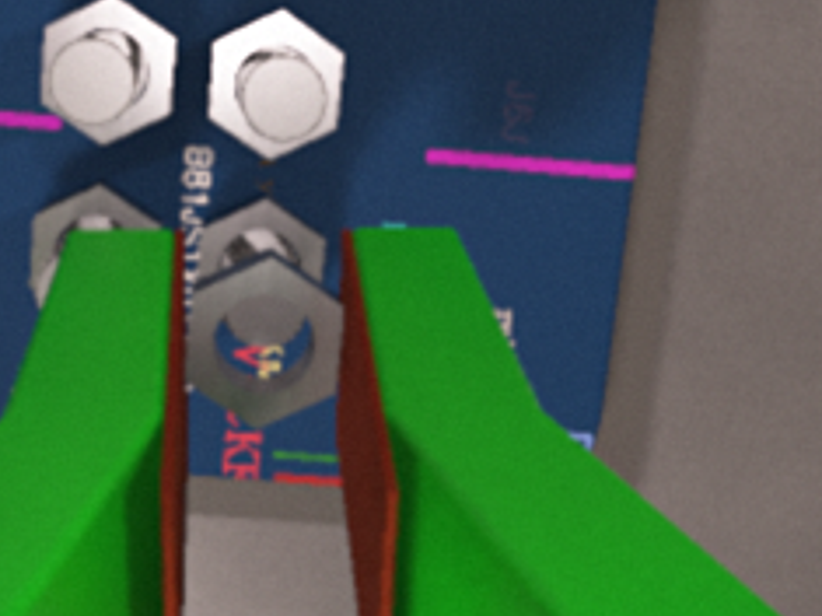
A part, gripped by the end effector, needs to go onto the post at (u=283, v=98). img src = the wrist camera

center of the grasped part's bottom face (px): [262, 329]
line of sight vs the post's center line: 4 degrees
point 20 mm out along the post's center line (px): [294, 115]
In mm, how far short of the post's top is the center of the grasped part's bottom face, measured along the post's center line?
Can't tell exactly from nearly end-on: probably 1 to 16 mm. A look from the side would help.
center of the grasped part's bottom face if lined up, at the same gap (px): [286, 102]
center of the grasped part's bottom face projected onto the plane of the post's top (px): [260, 318]
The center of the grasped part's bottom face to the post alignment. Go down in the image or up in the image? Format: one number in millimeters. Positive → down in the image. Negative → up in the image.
-19.9
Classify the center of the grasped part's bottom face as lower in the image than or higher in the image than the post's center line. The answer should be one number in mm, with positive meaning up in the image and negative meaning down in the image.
-19.9
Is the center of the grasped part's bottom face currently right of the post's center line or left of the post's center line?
left
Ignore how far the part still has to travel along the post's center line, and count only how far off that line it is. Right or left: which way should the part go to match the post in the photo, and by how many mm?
Right, 2.2 mm
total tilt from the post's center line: 1 degree
